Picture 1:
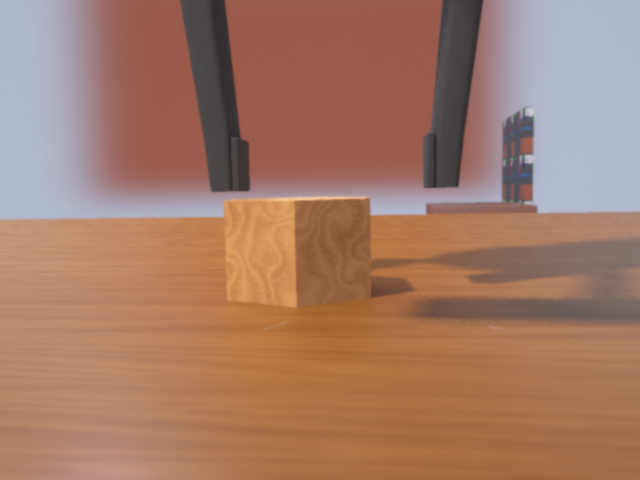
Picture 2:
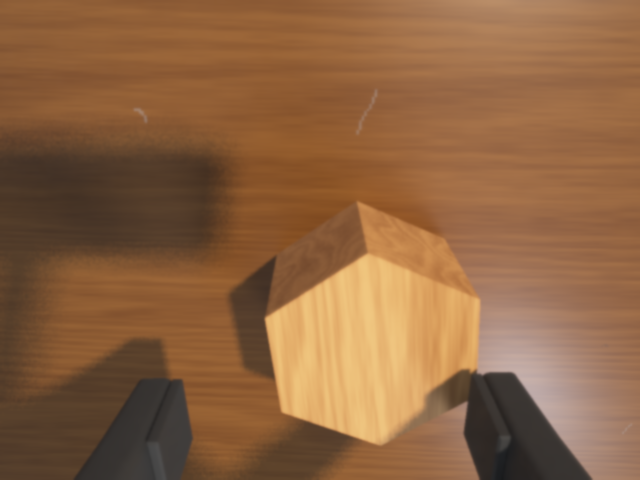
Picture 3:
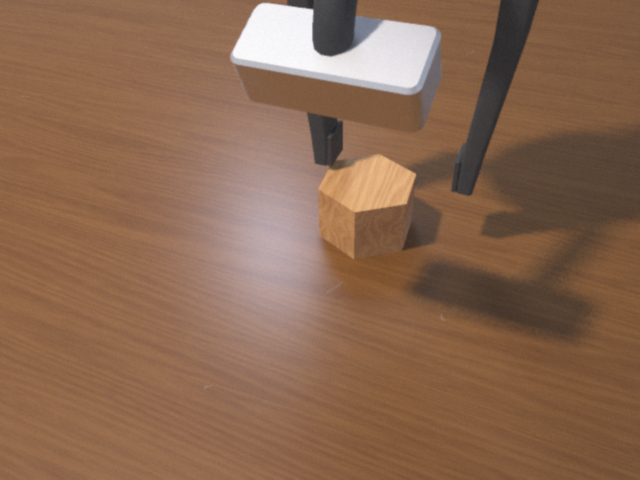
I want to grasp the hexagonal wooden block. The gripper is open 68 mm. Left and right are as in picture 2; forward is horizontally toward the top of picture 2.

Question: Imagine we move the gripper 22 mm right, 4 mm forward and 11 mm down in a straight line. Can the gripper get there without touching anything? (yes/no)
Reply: no
